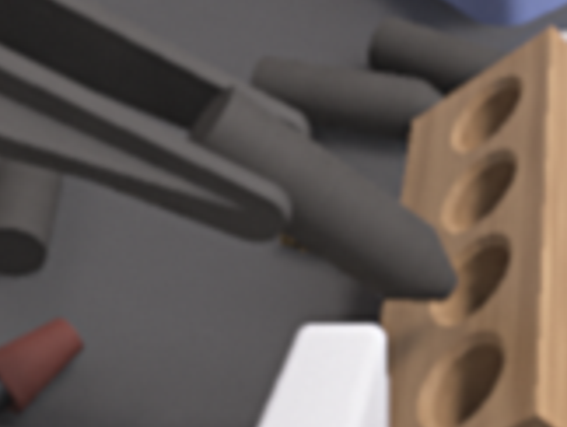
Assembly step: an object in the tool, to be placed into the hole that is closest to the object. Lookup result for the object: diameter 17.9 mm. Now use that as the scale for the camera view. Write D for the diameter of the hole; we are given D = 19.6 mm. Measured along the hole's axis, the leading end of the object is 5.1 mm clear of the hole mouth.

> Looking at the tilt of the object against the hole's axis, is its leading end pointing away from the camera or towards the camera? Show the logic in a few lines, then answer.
If it were straight, the object would be seen about 61° from end-on
It's seen about 67° from end-on
Its rear end leans 67 - 61 = 6° away from the camera, so its leading end points towards the camera
Answer: Towards
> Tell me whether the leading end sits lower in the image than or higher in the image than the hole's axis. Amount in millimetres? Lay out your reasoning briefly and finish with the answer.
Leading end at (448, 289), hole at (470, 278)
Gap along the axis ≈ 5.1 mm
Pushed straight in, it lands at (465, 303)
Its miss has a component of 23.2 px down in the image
Scale that way ≈ 4.82 px/mm
Offset = 23.2 / 4.82 = 4.8 mm
Answer: 4.8 mm lower
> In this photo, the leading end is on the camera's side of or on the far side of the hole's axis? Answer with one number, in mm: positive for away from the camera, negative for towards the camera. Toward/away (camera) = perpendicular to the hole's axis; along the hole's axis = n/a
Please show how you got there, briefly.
Leading end at (448, 289), hole at (470, 278)
Gap along the axis ≈ 5.1 mm
Pushed straight in, it lands at (465, 303)
Its miss has a component of 11.2 px towards the camera
Scale that way ≈ 2.39 px/mm
Offset = 11.2 / 2.39 = 4.7 mm
Answer: -4.7
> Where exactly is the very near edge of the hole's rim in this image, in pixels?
(489, 292)
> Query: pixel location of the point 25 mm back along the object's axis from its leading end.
(351, 223)
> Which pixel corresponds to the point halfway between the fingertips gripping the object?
(294, 185)
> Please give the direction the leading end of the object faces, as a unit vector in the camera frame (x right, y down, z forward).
[0.74, 0.55, 0.39]
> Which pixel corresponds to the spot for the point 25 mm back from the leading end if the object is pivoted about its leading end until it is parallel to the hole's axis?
(361, 219)
